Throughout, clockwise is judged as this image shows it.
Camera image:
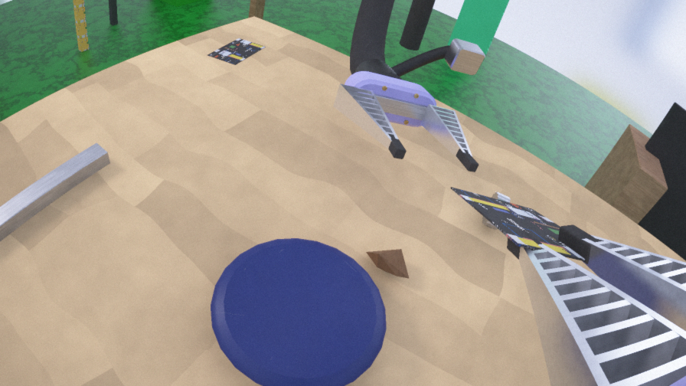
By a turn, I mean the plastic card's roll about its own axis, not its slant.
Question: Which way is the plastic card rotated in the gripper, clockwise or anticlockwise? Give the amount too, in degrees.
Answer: clockwise, 17°

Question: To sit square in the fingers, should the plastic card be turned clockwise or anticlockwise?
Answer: anticlockwise
